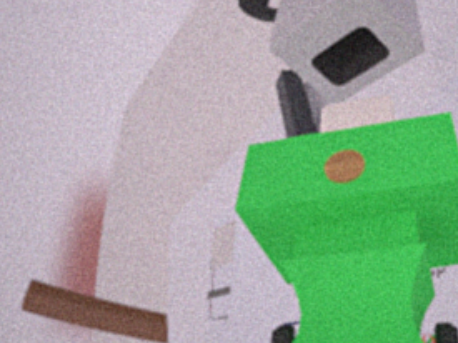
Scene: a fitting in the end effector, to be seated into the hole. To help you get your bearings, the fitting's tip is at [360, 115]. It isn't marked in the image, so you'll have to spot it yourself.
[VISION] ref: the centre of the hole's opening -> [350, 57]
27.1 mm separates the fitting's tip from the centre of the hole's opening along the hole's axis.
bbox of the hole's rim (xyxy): [308, 24, 391, 87]
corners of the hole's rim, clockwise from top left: [308, 61], [363, 24], [391, 54], [338, 87]
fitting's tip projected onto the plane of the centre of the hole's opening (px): [359, 67]
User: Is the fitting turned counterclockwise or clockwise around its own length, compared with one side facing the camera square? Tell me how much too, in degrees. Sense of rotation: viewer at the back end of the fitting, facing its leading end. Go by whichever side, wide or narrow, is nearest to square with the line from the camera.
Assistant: 12 degrees counterclockwise
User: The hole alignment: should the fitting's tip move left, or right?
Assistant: left
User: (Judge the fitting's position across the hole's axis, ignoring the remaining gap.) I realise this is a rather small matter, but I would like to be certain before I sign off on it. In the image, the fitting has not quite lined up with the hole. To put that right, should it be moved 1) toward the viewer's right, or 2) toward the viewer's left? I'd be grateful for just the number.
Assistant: 2
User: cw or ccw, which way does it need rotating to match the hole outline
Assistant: ccw
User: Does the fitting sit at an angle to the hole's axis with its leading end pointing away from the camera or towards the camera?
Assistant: away
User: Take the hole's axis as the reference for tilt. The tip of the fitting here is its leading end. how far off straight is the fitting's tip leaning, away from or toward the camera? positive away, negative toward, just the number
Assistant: +3°
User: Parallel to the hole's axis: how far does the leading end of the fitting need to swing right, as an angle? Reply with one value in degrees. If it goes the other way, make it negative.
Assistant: 0
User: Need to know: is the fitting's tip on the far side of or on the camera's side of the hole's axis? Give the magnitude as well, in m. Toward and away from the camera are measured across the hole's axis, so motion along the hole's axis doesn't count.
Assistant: 0.005 m to the far side
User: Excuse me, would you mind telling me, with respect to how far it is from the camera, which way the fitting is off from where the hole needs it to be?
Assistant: Too far from the camera
